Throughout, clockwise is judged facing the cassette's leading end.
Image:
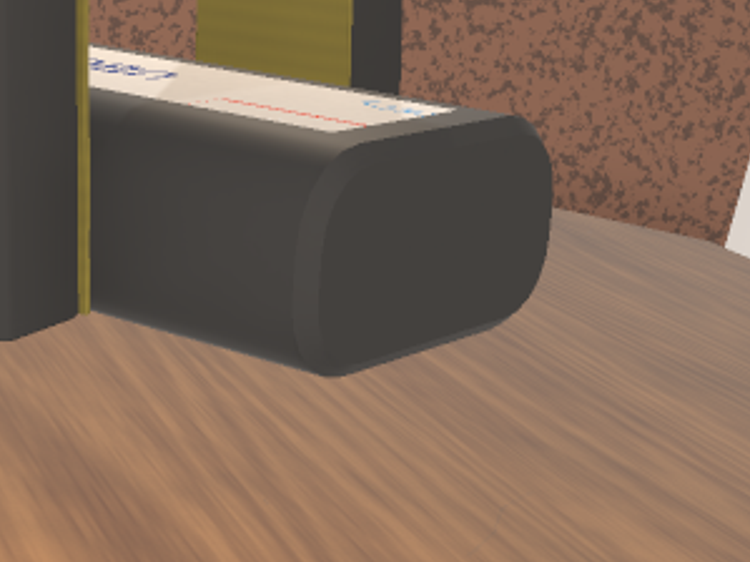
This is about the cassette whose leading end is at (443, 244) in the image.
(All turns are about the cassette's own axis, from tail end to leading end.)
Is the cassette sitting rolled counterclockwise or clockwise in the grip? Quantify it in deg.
4° clockwise

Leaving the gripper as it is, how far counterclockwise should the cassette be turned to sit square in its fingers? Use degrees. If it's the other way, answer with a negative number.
4
